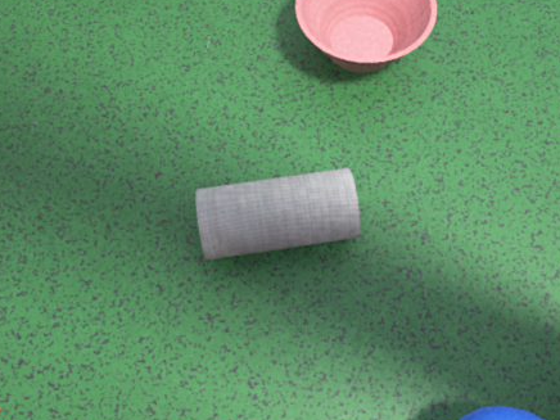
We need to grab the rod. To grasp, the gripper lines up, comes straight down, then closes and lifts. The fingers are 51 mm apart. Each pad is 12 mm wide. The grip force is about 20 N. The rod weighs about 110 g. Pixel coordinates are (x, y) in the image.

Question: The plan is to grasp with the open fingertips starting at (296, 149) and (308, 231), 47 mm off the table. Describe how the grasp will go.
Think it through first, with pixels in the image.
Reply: Way in: clear.
Between the pads: nothing. They close 5 mm short of it.
Answer: The fingers miss it, and close on air.
